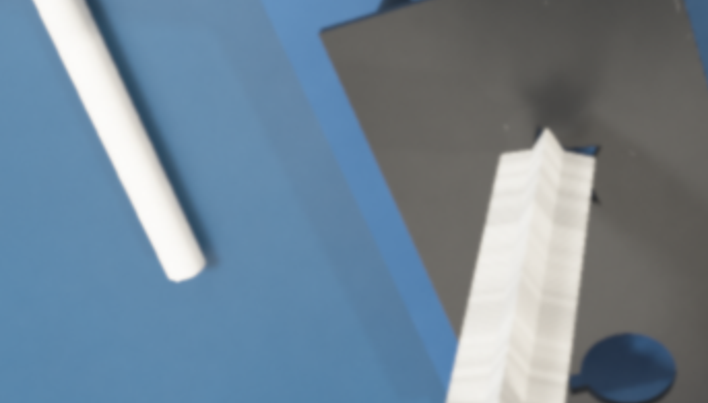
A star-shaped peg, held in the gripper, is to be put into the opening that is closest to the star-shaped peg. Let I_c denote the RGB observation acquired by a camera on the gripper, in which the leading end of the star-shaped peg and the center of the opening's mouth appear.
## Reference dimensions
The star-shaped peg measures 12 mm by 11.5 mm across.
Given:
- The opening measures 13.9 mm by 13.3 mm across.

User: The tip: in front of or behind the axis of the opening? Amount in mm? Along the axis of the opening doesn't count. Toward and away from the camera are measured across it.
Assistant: 5.8 mm in front

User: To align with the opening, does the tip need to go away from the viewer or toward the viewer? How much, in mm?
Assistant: 5.8 mm away

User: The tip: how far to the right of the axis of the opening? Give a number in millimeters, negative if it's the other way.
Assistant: -1.0

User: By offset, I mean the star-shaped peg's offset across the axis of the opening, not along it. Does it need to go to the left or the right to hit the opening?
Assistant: right

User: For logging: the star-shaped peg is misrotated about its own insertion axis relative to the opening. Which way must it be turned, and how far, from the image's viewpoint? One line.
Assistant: counterclockwise 17.7 degrees

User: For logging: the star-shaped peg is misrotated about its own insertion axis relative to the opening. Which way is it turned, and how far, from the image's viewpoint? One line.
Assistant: clockwise 17.7 degrees

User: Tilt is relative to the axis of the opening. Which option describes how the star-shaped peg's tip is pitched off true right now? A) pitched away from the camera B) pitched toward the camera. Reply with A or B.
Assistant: B

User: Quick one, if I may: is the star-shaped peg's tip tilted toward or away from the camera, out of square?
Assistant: Toward
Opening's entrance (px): (555,174)
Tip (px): (548,169)
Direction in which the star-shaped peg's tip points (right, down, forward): [0.09, -0.67, 0.74]
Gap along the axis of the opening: 9.6 mm
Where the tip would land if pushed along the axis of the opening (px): (552,136)
